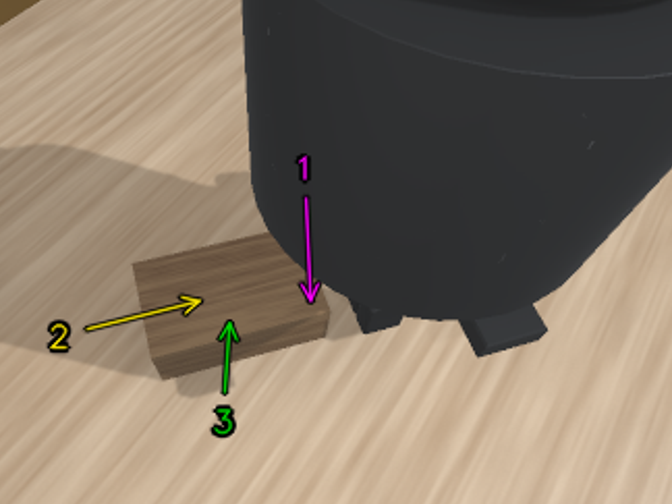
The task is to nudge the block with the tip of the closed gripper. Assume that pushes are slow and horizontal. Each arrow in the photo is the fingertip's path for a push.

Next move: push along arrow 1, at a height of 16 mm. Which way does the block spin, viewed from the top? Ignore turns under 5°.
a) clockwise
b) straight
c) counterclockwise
a
